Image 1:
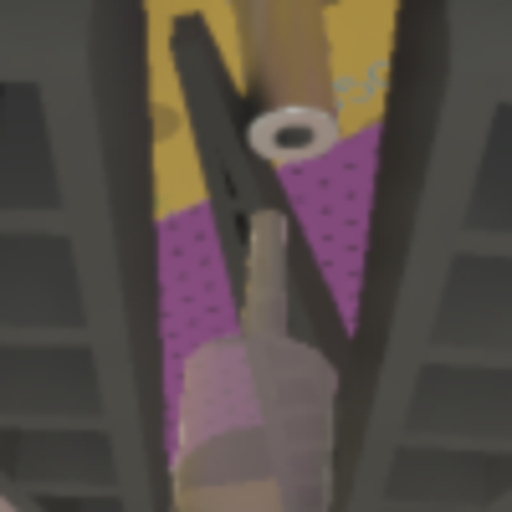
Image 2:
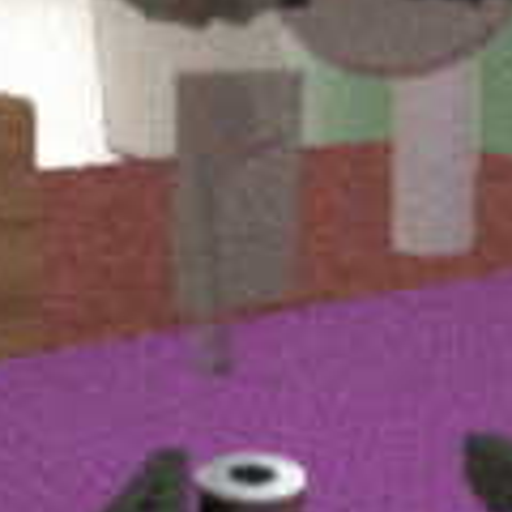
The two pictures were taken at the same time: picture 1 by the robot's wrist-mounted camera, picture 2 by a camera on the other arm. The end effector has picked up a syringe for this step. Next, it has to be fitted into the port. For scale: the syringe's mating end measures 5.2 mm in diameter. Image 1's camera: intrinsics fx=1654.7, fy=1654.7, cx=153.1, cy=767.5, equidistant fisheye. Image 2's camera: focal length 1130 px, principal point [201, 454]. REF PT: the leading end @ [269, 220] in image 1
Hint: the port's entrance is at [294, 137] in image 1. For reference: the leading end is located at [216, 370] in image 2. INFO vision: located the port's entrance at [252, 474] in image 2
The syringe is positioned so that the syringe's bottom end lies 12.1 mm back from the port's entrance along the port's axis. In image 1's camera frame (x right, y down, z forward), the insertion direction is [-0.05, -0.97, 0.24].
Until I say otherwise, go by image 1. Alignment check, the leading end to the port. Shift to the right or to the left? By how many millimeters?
4.3 mm right
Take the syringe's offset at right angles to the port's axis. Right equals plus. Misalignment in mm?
-4.3 mm
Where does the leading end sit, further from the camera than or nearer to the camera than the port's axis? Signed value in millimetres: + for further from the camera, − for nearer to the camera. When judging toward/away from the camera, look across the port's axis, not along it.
0.9
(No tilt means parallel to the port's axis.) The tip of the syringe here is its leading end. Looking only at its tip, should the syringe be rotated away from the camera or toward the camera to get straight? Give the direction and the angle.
Toward the camera, 4°
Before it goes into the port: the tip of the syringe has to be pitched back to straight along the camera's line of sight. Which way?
Toward the lens
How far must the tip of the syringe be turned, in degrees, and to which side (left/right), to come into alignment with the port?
7 degrees, left
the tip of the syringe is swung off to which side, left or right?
right
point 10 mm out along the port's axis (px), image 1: [301, 199]
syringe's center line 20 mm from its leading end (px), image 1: [261, 350]
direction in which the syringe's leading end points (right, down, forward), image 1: [0.08, -0.95, 0.29]
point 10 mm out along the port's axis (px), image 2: [257, 389]
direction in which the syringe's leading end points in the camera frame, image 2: [0.09, 0.95, 0.31]
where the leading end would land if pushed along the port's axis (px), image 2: [212, 473]
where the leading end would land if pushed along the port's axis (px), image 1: [261, 144]
